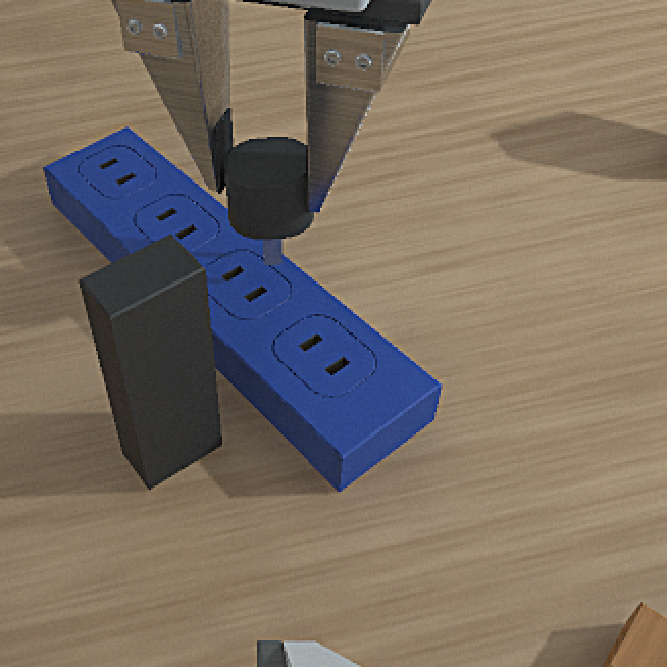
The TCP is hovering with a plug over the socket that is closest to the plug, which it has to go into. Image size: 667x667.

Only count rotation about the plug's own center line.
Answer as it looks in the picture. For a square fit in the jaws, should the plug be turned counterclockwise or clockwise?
clockwise
